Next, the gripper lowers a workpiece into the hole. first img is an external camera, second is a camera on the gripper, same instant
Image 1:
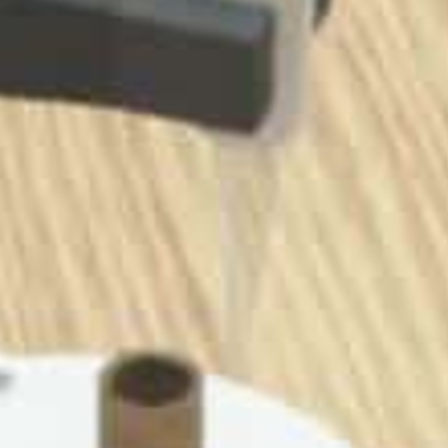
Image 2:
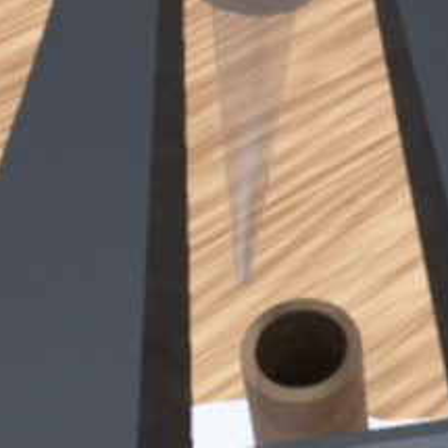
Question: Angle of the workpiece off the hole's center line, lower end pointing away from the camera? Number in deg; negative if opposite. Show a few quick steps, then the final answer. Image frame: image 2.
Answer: If it were straight, the workpiece would be seen about 41° from end-on
It's seen about 45° from end-on
Its rear end leans 45 - 41 = 4° away from the camera, so its lower end points toward the camera
Final answer: -4
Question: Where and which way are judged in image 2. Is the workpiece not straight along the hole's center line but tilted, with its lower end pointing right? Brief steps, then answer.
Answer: Lower end at (242, 278)
30 mm back along its center line: (250, 107)
If it were straight, that would be at (218, 119)
The difference has a component of 33.4 px right
At about 7.8 px/mm, that's 33.4 / 7.8 = 4.3 mm
Its rear end leans asin(4.3 / 30) = 8° that way, so its lower end points left
Final answer: no
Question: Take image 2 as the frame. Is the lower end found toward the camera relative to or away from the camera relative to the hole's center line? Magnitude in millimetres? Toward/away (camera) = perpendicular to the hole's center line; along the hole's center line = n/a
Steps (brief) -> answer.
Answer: Image 2: lower end at (242, 278), hole at (300, 348)
Image 1: lower end at (237, 357), hole at (151, 381)
Let g be the gap along the axis, d the offset away from image 2's camera, and s the offset to the right in image 2
s ≈ -6.5 mm
In image 2 it looks 10.3 mm out along the axis: 0.62 g + 0.79 d + 0.02 s = 10.3
In image 1 it looks 3.6 mm out along the axis: 0.79 g - 0.17 d - 0.59 s = 3.6
Solving: g = 2.2 mm, d = 11.5 mm
Final answer: away, 11.5 mm
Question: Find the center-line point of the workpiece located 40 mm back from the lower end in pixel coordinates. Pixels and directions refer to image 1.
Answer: (246, 162)
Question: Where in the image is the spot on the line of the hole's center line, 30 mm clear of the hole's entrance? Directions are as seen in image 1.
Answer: (151, 216)
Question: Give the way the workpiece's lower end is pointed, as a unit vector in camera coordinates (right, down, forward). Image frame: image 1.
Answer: [0.01, 0.76, 0.64]
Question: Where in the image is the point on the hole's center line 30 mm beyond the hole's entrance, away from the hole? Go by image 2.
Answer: (280, 187)
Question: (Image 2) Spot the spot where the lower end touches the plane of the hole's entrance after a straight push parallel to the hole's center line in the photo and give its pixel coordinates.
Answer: (244, 288)
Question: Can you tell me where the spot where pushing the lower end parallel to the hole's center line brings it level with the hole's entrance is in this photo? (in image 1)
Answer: (237, 369)
